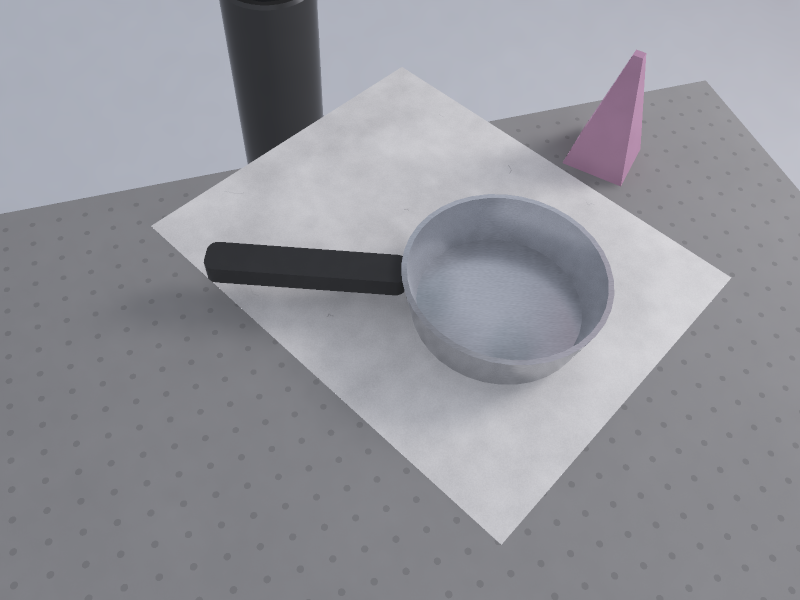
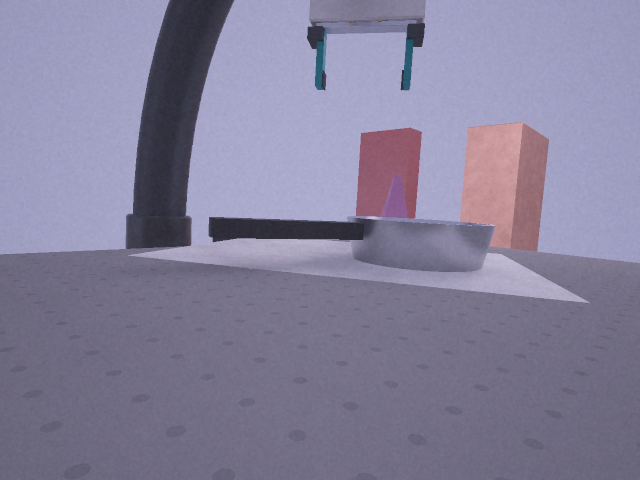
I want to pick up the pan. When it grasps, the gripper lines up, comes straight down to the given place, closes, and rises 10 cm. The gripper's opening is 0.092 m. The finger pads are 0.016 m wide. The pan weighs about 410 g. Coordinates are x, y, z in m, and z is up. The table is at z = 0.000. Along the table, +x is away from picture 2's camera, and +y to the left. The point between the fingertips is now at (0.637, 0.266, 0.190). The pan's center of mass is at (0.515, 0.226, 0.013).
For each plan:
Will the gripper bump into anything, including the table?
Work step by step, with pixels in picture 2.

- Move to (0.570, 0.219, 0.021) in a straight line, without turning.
Path of the gripper's tip: (361, 88) to (402, 234)
Height above the table: 0.190 m to 0.021 m
After 0.170 m, a finger hits the pan at (443, 221).
Answer: Yes
